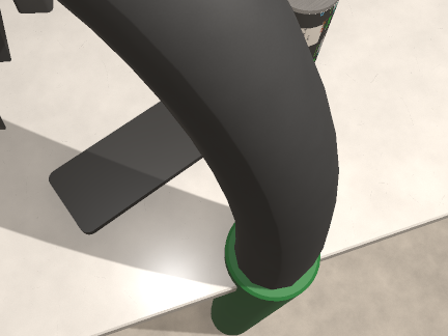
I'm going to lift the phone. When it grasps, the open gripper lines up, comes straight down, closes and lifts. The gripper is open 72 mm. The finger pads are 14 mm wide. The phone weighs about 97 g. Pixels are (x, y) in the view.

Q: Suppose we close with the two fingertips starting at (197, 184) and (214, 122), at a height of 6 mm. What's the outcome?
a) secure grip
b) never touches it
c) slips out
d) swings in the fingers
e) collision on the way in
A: c
